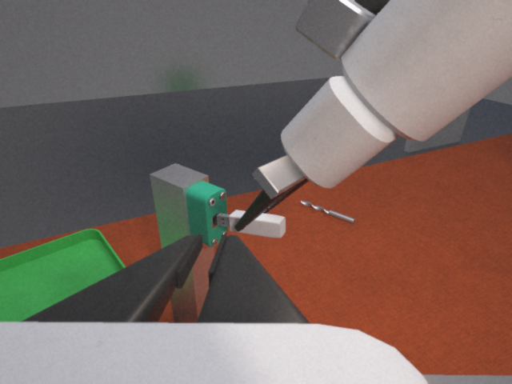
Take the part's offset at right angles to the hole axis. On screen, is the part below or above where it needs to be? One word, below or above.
above
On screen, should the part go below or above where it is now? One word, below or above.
below
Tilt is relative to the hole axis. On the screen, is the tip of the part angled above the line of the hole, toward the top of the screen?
No
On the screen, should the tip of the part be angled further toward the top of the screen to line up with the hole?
Yes
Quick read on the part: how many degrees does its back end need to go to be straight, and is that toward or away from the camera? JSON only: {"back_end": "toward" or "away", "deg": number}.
{"back_end": "toward", "deg": 5}
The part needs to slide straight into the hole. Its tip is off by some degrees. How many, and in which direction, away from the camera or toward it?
5 degrees, toward the camera.
